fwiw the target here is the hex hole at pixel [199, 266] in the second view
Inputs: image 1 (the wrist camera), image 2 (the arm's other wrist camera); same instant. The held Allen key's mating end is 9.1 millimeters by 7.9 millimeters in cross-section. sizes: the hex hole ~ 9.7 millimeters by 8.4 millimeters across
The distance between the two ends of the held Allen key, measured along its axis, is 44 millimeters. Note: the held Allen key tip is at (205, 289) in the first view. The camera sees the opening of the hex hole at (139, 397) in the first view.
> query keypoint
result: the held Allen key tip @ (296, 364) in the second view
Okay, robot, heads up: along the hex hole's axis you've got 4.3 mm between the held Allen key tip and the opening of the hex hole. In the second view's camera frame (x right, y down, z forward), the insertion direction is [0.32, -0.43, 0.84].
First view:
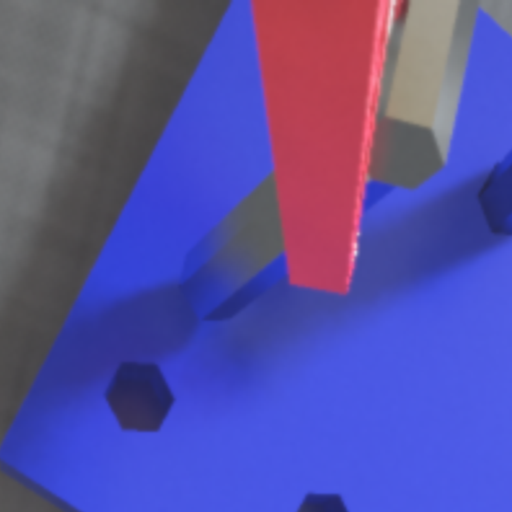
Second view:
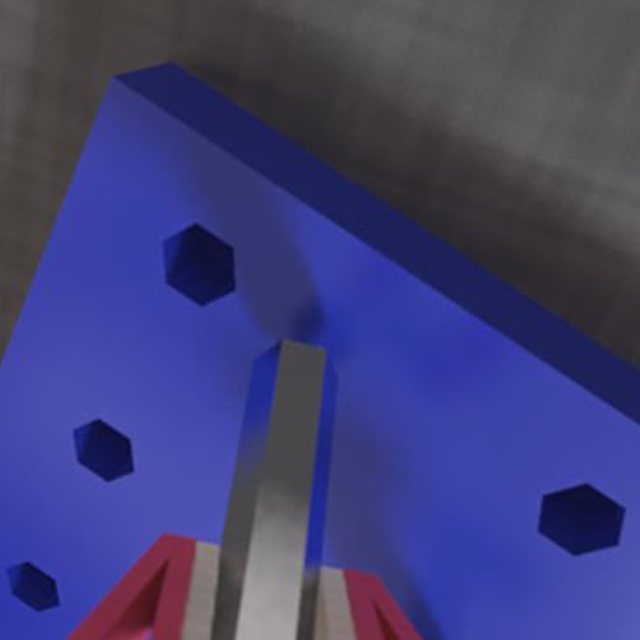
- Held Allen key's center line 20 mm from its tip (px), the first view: (294, 211)
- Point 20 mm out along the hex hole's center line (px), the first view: (153, 362)
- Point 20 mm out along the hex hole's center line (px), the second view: (109, 336)
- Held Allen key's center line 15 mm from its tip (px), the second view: (280, 484)
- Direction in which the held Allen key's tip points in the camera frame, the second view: [0.12, -0.76, 0.64]
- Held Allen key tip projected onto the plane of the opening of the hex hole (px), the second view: (308, 348)
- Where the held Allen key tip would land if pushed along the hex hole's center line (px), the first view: (201, 298)
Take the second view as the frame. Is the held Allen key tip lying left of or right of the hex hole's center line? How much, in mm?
12.6 mm right
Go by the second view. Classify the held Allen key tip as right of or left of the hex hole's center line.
Right
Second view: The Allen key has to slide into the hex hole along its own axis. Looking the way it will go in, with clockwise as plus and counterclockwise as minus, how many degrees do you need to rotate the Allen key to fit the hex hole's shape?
+13°
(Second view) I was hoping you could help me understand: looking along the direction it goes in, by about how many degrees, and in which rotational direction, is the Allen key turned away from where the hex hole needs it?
13° counterclockwise
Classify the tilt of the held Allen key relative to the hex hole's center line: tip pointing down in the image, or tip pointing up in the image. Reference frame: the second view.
Up
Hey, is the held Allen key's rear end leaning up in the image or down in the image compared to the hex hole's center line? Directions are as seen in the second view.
Down
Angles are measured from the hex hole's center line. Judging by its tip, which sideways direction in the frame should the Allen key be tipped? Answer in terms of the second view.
Right
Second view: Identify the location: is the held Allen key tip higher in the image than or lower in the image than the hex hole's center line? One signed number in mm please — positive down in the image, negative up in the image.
8.0
